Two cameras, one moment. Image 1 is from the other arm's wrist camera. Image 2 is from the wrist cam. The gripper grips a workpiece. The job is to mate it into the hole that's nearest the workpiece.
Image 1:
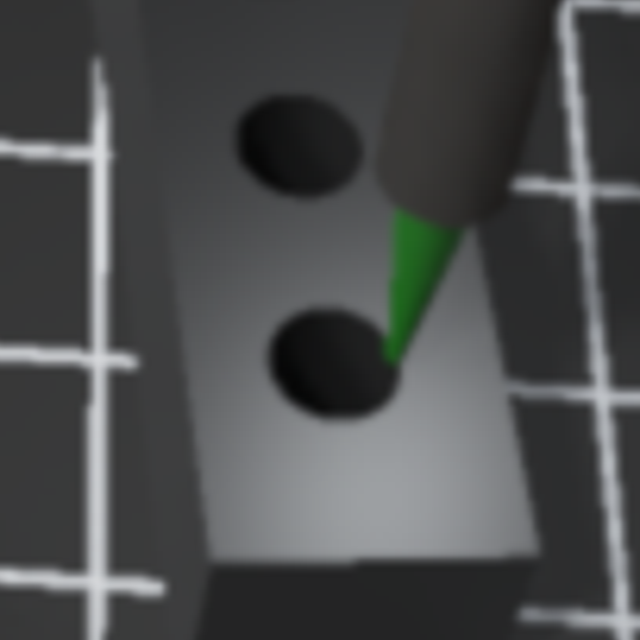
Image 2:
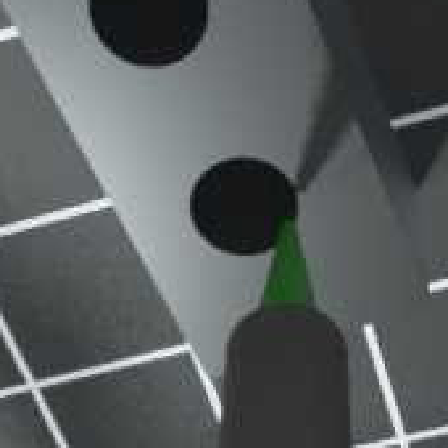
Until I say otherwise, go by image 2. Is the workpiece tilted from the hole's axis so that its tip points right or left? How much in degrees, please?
0°

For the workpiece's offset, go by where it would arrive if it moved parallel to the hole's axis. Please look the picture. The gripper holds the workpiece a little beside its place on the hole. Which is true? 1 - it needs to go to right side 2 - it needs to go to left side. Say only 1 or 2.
2

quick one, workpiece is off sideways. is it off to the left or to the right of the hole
to the right

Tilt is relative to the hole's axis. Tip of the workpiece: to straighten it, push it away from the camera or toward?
Toward

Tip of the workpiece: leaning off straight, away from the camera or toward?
Away

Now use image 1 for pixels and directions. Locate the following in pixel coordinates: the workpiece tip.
(394, 357)

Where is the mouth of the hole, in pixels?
(334, 364)

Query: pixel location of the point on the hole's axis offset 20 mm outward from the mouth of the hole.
(376, 191)

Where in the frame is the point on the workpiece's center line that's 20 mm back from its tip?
(443, 172)

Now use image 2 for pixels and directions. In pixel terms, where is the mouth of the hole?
(244, 207)

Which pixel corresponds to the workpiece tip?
(289, 226)

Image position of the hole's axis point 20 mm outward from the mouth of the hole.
(236, 339)

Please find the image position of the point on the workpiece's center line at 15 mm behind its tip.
(287, 319)

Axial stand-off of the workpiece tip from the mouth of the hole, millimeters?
3.1 mm

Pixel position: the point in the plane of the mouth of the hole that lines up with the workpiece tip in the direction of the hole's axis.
(289, 208)

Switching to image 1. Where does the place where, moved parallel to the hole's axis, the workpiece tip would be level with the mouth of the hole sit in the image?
(388, 382)

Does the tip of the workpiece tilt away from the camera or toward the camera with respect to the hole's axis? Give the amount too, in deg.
2° toward

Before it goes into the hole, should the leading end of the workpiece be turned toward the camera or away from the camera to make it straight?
away
